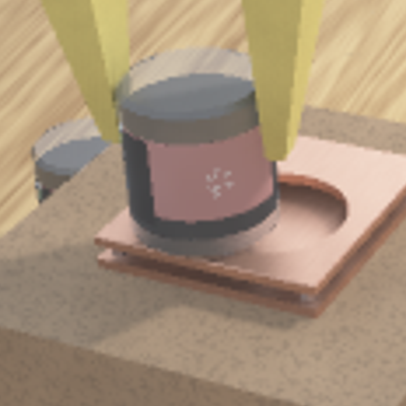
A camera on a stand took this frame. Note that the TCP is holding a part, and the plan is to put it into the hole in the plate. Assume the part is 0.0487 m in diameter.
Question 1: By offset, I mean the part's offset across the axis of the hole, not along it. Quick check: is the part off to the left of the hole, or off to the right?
It's off to the left.

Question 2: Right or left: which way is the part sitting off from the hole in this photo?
left

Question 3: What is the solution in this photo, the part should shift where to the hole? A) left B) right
B
